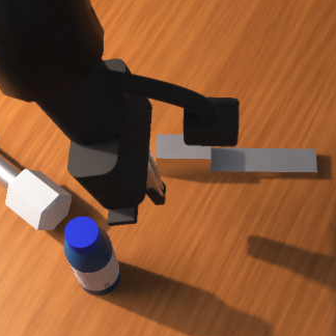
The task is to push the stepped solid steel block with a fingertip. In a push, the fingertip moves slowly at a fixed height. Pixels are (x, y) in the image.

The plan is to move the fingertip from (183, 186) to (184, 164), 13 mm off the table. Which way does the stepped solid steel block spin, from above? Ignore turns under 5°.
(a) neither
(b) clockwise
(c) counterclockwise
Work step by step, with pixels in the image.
In the image, it goes mostly up.
The center of mass is at (214, 158).
The push's line passes left of the center of mass.
Pushing up, left of the center of mass, turns it clockwise.
Answer: b
